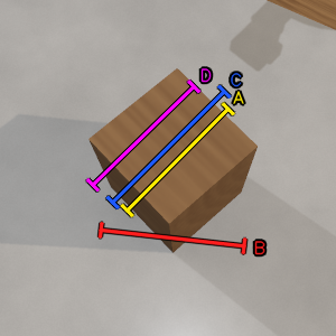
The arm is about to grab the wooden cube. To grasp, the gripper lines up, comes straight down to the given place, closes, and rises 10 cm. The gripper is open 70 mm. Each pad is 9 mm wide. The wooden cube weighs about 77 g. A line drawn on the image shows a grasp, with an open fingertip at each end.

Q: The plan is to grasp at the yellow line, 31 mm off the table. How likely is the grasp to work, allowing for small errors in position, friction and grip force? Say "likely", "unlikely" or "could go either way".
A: likely
